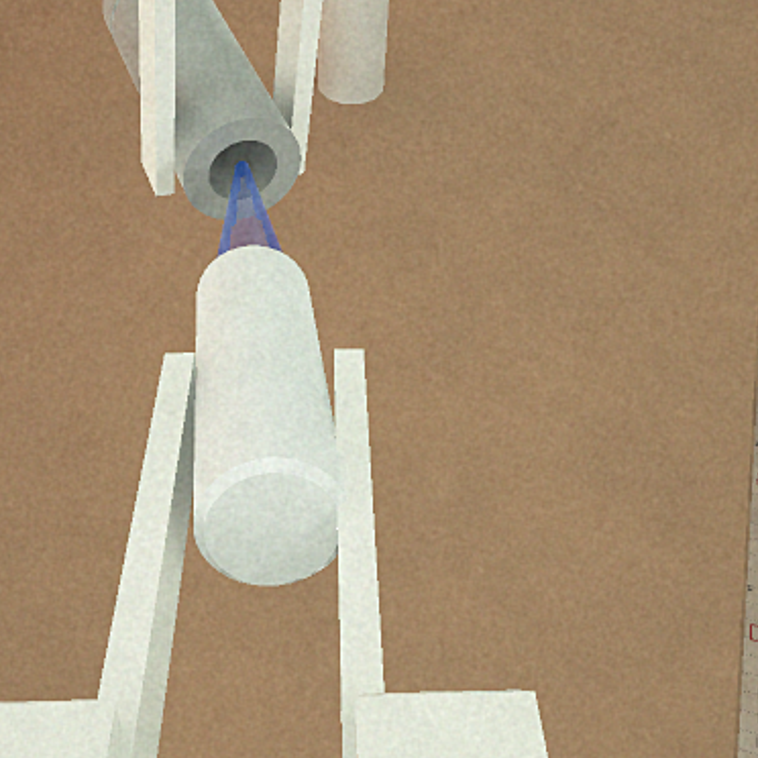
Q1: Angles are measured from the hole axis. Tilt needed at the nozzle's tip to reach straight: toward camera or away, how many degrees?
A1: Toward, 23°
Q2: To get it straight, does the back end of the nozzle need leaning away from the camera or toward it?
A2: Away from the camera
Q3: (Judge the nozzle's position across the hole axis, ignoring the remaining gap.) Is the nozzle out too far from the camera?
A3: No
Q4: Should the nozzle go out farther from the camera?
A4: Yes
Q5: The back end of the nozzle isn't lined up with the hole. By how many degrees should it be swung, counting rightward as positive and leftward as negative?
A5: +8°
